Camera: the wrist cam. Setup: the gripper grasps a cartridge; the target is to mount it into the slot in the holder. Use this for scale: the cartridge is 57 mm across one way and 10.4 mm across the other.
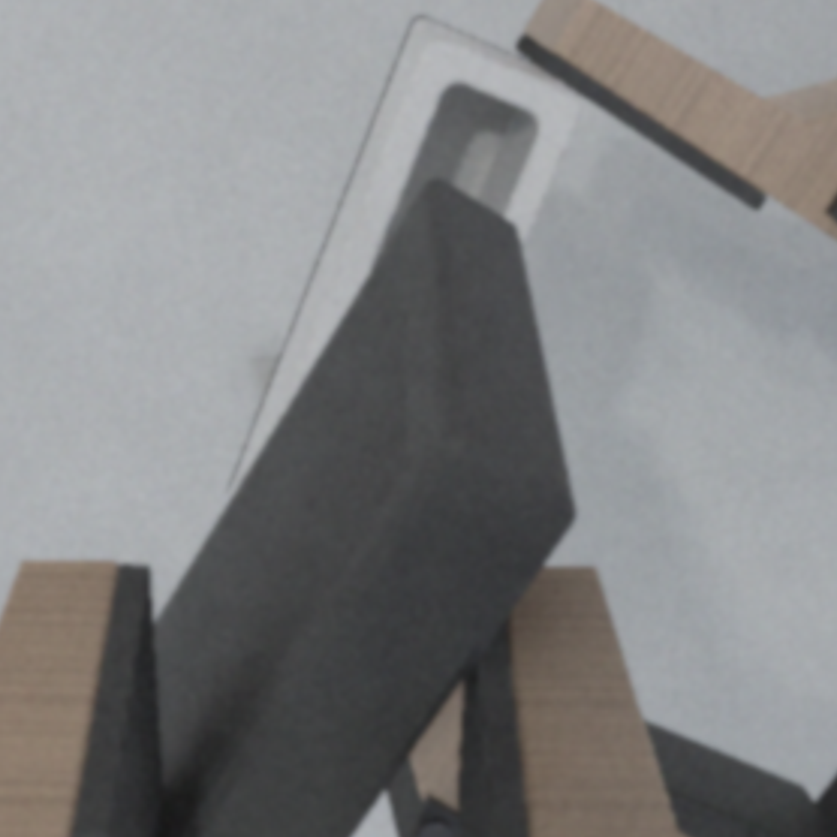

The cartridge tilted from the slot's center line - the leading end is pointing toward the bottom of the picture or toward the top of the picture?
Up
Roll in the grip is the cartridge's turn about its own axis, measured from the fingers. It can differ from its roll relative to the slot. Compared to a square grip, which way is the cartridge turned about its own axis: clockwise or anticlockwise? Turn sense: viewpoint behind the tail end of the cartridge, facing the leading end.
Clockwise
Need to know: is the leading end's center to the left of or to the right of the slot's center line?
Left
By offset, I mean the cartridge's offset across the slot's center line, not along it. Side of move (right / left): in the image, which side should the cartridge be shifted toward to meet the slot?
Right
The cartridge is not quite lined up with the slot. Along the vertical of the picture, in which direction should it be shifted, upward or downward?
Upward
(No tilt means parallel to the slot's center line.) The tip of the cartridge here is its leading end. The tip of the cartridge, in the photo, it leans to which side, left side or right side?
right
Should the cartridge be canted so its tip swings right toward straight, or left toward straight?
Left
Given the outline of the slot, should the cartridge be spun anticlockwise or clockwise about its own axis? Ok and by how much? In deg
Anticlockwise, 8.9°
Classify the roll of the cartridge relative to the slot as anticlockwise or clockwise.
Clockwise
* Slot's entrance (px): (395, 343)
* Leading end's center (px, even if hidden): (324, 443)
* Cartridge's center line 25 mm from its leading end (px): (316, 544)
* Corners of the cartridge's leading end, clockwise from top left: (435, 184), (510, 230), (226, 672), (156, 635)
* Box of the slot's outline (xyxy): [256, 76, 546, 585]
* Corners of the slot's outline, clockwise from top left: (448, 76), (546, 118), (348, 585), (256, 552)
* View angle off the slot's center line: 13.4°
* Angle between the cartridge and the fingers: 7.3°
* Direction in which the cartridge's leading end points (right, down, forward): [-0.01, -0.48, 0.88]
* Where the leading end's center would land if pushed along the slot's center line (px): (317, 364)
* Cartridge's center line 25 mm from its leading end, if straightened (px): (330, 520)
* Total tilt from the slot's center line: 5.9°
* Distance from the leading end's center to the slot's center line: 9 mm
